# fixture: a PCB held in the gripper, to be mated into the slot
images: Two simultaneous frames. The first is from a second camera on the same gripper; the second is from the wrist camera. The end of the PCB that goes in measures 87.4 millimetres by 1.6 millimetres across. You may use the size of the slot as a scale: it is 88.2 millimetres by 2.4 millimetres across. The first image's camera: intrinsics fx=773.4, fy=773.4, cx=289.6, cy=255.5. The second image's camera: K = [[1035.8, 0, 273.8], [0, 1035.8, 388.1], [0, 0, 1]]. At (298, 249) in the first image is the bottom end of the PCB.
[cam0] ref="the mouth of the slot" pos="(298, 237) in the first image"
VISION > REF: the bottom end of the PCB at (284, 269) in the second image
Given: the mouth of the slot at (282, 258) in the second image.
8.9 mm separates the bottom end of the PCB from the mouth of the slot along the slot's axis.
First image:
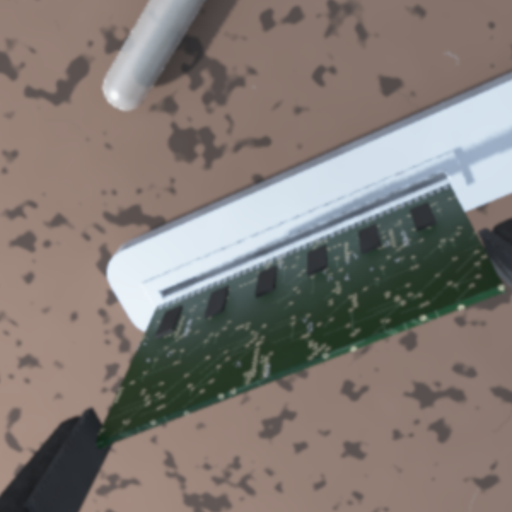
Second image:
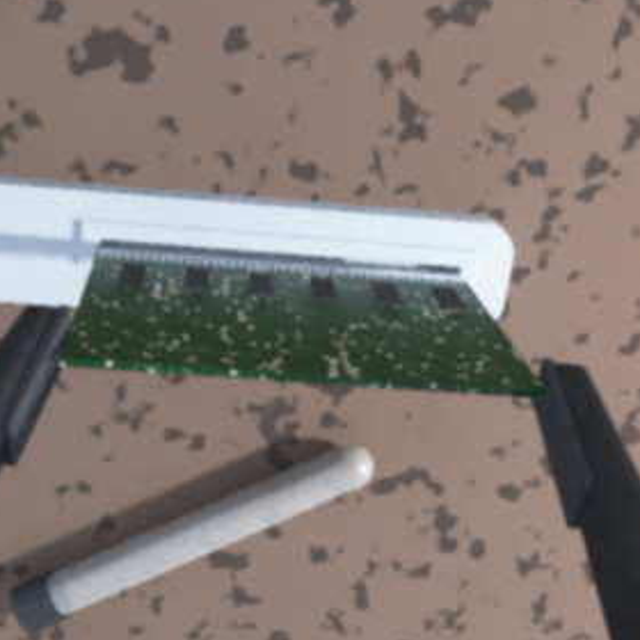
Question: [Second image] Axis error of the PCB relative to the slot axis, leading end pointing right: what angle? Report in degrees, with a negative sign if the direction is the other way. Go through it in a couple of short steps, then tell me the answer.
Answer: Leading end at (284, 269)
50 mm back along its center line: (301, 348)
If it were straight, that would be at (303, 348)
The difference has a component of 1.8 px left
At about 5.25 px/mm, that's 1.8 / 5.25 = 0.3 mm
Its tail end leans asin(0.3 / 50) = 0° that way
=> 0

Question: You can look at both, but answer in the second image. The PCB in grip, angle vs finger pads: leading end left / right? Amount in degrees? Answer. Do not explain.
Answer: left, 6°

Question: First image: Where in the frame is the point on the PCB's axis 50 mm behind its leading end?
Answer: (291, 336)

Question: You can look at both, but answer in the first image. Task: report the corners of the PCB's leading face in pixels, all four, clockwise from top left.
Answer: (162, 303), (441, 185), (444, 190), (165, 307)

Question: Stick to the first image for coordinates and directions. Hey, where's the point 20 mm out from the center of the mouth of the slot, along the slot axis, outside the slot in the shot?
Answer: (296, 265)

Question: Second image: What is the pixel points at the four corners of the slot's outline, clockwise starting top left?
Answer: (104, 240), (454, 267), (453, 276), (104, 249)

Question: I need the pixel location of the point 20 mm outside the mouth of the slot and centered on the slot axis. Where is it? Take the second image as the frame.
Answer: (288, 284)

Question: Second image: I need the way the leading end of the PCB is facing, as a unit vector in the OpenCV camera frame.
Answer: [-0.06, -0.41, 0.91]

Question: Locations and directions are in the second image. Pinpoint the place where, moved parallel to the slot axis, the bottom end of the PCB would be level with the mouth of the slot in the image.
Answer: (281, 258)

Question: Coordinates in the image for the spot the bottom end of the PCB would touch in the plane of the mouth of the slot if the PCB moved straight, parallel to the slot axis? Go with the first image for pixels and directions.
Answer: (299, 237)

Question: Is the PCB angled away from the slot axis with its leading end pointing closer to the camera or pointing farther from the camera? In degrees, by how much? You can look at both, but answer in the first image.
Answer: 0°
